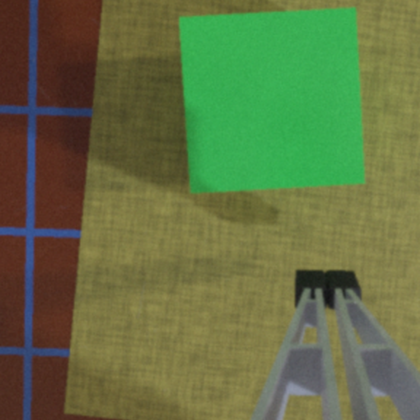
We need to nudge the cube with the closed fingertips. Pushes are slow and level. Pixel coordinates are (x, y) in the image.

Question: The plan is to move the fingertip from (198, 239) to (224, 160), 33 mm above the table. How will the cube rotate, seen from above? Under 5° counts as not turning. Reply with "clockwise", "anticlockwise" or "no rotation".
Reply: clockwise

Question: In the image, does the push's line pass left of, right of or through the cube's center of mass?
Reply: Left of it

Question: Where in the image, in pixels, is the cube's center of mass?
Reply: (277, 106)
